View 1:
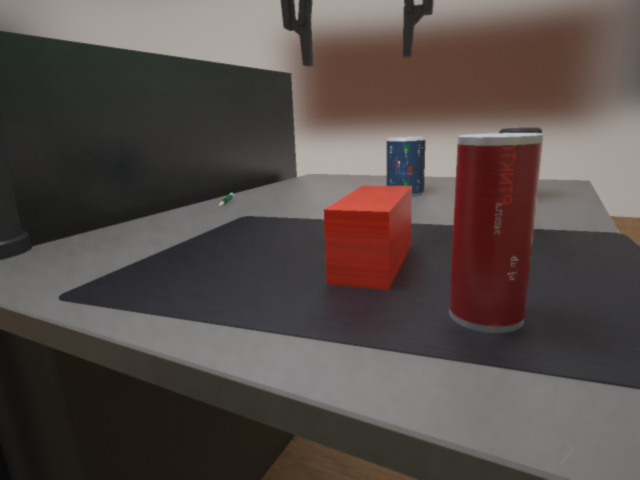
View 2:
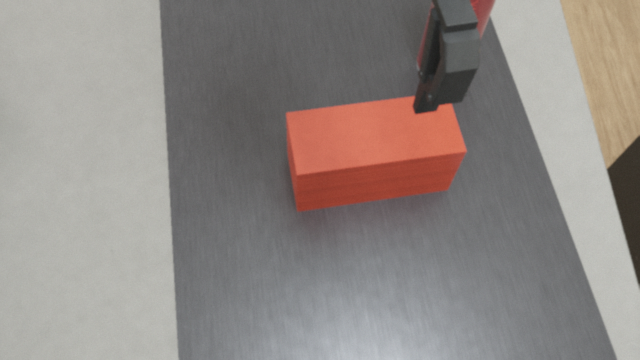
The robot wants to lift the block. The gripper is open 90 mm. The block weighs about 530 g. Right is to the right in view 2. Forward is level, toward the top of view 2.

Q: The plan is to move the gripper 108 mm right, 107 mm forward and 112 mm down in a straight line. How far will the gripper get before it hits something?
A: About 120 mm
